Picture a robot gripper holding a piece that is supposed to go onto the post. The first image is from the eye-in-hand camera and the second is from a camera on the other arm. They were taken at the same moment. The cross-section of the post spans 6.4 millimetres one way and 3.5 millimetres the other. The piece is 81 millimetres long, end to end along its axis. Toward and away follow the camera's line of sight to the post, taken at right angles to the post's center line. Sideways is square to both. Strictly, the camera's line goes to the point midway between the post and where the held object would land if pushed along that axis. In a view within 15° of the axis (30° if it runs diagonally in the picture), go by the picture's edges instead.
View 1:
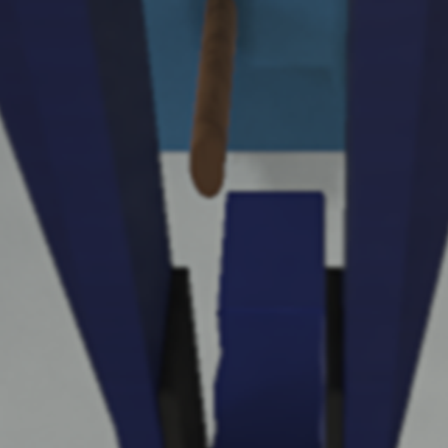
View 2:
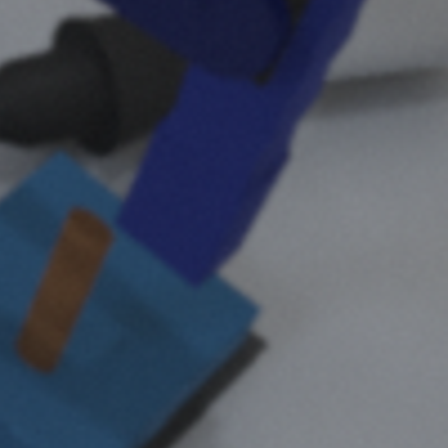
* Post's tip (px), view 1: (206, 169)
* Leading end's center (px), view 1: (277, 243)
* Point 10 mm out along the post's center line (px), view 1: (200, 233)
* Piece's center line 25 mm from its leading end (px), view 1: (271, 417)
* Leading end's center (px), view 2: (177, 235)
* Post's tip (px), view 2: (91, 225)
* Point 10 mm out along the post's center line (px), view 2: (113, 172)
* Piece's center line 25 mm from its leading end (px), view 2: (245, 98)
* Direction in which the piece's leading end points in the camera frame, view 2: [-0.16, 0.66, 0.73]
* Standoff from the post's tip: 0.5 mm
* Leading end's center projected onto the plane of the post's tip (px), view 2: (176, 238)
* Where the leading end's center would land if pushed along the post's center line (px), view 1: (277, 240)
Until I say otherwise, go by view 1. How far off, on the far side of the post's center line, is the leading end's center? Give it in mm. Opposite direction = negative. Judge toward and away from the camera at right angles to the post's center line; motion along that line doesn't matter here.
7.3
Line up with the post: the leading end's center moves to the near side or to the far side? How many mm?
Near side, 7.3 mm
